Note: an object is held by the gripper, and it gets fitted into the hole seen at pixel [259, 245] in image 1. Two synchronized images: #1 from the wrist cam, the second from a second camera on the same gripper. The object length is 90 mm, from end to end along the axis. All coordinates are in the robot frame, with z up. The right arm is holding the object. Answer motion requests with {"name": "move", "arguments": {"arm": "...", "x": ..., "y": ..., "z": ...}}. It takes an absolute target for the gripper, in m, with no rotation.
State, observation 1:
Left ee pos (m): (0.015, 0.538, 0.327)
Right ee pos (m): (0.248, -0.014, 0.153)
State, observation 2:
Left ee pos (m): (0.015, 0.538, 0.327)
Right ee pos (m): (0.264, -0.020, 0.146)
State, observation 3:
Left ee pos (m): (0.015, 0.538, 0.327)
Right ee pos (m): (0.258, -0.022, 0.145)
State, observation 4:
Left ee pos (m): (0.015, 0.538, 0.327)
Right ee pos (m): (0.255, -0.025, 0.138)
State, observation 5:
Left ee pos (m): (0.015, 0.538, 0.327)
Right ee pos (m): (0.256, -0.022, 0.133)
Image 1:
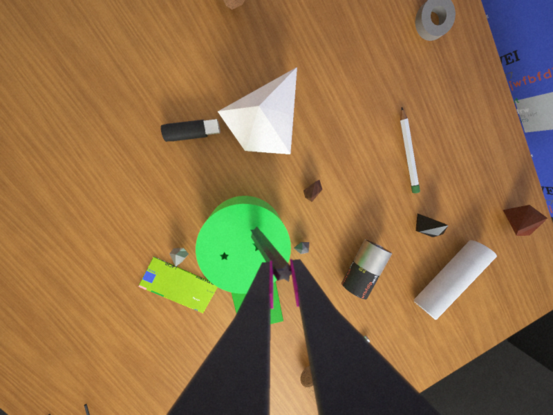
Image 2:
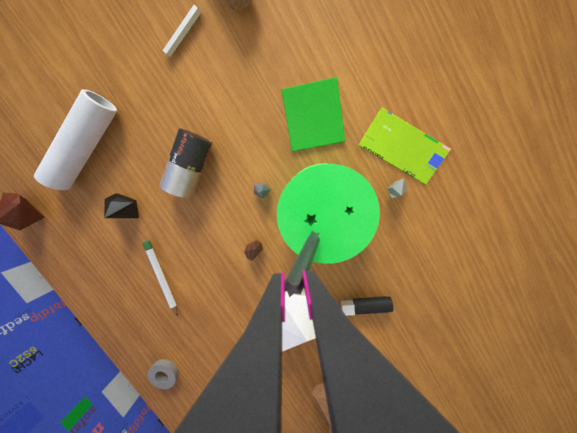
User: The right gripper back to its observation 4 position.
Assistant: {"name": "move", "arguments": {"arm": "right", "x": 0.255, "y": -0.025, "z": 0.138}}

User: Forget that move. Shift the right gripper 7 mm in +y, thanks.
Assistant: {"name": "move", "arguments": {"arm": "right", "x": 0.256, "y": -0.015, "z": 0.133}}
